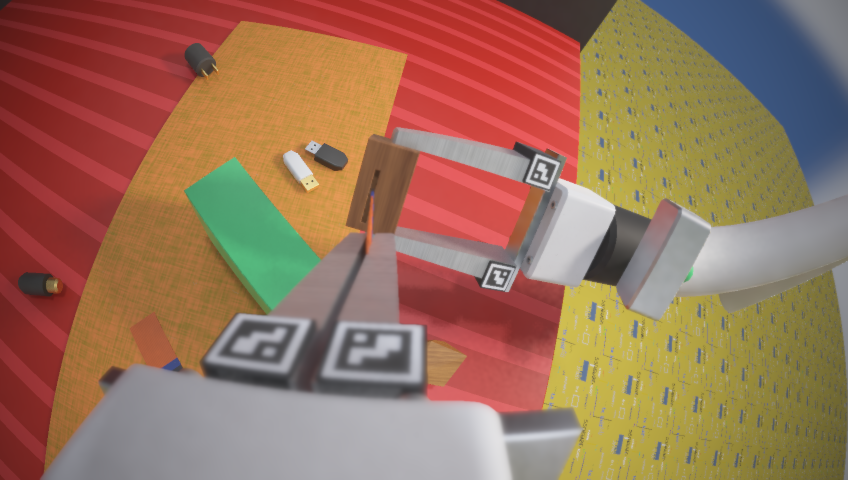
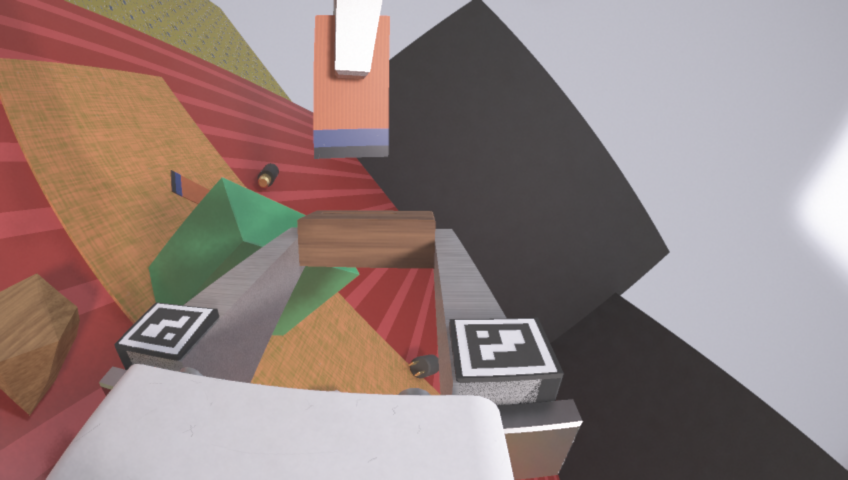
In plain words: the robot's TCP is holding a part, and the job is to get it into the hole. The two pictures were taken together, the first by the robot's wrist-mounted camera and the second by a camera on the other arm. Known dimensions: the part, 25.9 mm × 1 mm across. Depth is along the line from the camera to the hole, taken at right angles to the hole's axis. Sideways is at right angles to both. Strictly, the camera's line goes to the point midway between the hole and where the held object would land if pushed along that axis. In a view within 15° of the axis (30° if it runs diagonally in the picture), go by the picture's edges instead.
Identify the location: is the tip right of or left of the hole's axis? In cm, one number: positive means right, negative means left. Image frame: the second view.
-0.26

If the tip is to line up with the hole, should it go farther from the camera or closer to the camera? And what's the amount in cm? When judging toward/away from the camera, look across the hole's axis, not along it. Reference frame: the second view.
0.39 cm farther

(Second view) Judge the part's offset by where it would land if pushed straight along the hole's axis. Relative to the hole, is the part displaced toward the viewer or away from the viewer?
Toward the viewer

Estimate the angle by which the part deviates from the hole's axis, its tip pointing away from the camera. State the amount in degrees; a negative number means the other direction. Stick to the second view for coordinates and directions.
6

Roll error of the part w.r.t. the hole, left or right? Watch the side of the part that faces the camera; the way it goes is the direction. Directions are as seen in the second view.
Right

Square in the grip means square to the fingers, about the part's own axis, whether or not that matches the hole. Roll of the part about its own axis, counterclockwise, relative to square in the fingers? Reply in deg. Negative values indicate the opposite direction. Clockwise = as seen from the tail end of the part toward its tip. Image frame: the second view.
-3
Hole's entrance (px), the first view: (370, 197)
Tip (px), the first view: (371, 217)
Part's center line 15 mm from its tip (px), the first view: (370, 231)
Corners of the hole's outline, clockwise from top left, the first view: (375, 169), (380, 171), (365, 223), (360, 222)
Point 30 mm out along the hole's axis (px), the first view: (359, 218)
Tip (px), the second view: (351, 157)
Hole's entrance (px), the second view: (358, 212)
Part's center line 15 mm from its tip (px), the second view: (351, 114)
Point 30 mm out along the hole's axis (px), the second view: (359, 130)
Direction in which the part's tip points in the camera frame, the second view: [-0.02, 0.95, 0.30]
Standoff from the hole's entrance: 2.01 cm
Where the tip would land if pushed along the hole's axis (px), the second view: (351, 214)
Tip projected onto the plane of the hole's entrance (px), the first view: (377, 203)

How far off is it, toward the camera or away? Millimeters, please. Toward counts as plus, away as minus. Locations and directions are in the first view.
-1.2 mm

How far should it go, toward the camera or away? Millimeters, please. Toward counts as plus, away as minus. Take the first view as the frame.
+1.2 mm
